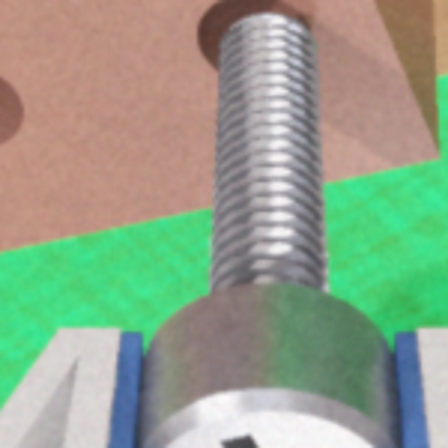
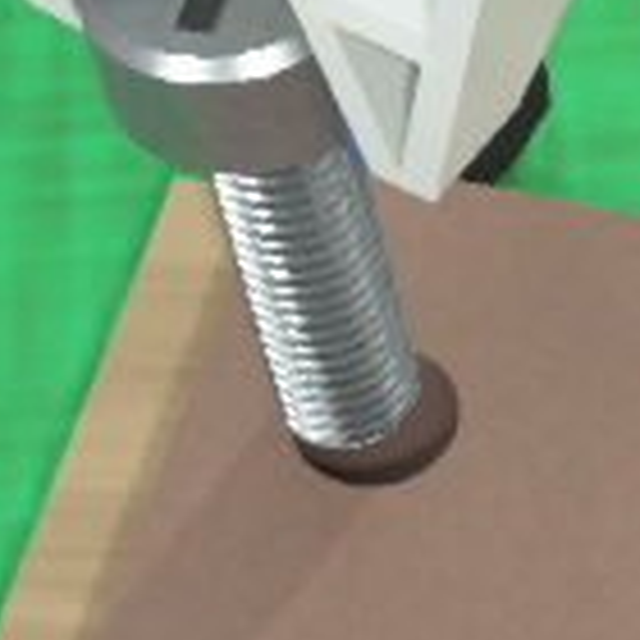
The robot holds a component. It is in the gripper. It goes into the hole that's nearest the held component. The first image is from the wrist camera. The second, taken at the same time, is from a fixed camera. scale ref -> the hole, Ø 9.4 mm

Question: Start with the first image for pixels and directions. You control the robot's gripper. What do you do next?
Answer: Swing the component's rear end 4 degrees to the left, pivoting on its tip. Shift the component 1.2 mm to the left and 0.5 mm away from the viewer. Then push it straight in.
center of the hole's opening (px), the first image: (254, 39)
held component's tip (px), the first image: (268, 49)
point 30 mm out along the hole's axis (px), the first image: (212, 374)
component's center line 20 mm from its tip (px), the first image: (268, 255)
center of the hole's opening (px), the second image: (374, 414)
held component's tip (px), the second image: (349, 393)
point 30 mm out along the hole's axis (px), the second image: (320, 75)
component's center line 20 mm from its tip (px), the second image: (285, 164)
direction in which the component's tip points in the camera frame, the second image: [0.07, 0.60, 0.80]
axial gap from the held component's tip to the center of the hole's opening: 1.5 mm
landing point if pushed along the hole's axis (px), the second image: (351, 409)
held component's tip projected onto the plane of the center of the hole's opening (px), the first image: (270, 36)

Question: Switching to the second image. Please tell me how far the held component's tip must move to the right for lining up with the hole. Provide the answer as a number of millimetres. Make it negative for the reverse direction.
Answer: 1.2

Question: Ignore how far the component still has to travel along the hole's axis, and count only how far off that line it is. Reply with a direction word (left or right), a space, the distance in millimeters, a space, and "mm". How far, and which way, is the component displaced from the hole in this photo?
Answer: left 1.2 mm
